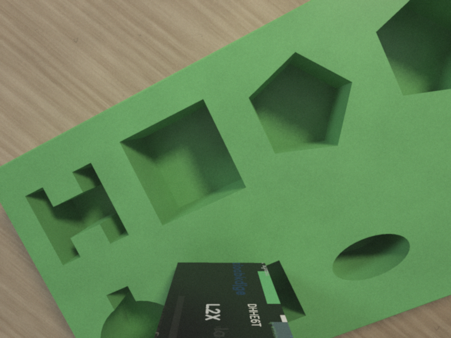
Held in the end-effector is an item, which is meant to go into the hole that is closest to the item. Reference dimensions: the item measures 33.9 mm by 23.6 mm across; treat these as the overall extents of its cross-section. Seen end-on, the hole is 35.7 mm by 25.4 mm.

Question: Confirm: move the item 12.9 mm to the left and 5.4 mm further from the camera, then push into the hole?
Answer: No. That move goes the wrong way. Swing the item's rear end 7° to the left and 4° further from the camera, pivoting on its tip. Twist it 27° anticlockwise, as seen from its rear end. Shift the item 12.9 mm to the right and 5.4 mm further from the camera. Then push it straight in.
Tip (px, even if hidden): [221, 291]
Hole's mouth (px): [252, 304]
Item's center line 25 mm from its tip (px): [221, 325]
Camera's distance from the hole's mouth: 15.0 cm
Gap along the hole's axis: 4.0 mm
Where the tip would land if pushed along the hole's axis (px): [222, 286]
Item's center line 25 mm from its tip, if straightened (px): [211, 329]
